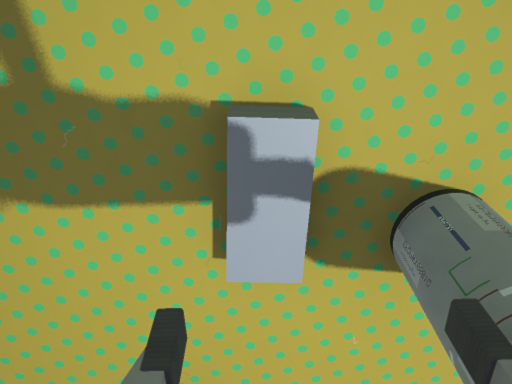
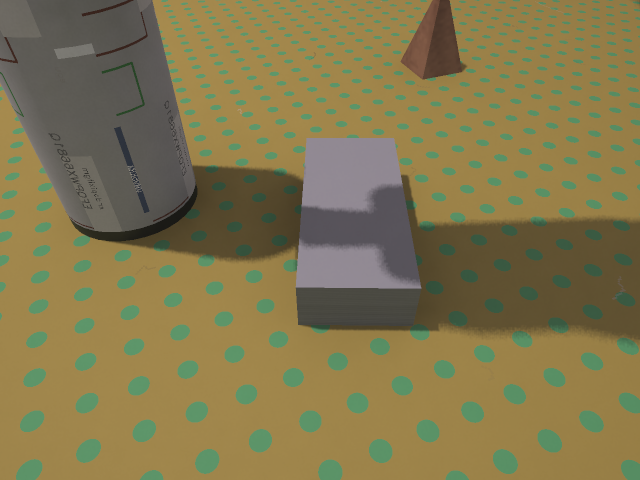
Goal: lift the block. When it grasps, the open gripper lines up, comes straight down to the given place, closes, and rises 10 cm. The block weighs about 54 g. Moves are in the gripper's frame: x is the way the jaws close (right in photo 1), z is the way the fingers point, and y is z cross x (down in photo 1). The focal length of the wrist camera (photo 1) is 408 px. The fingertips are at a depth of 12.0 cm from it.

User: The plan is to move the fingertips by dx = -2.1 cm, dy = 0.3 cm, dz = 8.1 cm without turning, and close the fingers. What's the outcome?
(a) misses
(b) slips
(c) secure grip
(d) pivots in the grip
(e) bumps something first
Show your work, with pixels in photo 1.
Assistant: Open fingertips: (166, 204) and (328, 199)
Their height above the table: 0.9 cm
Way in: clear.
The fingers overlap it by 1.0 cm from their tips.
Width at the pads: 3.7 cm
Once gripped, the pads press on it head-on.
Weight: about 54 g
Center of mass: (267, 198), 0.2 cm horizontally from the middle of where it's gripped
The pads can hold that.
Answer: c

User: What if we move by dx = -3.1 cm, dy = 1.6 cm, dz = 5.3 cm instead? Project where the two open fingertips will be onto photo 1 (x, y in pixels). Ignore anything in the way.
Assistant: (134, 262) and (314, 257)

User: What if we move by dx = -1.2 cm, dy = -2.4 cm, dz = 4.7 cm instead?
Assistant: (163, 182) and (370, 176)

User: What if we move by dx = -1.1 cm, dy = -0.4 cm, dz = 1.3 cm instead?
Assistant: (154, 285) and (395, 277)

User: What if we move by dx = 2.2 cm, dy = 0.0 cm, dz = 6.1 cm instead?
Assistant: (255, 217) and (435, 211)

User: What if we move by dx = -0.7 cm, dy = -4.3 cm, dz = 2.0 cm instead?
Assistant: (155, 164) and (419, 156)
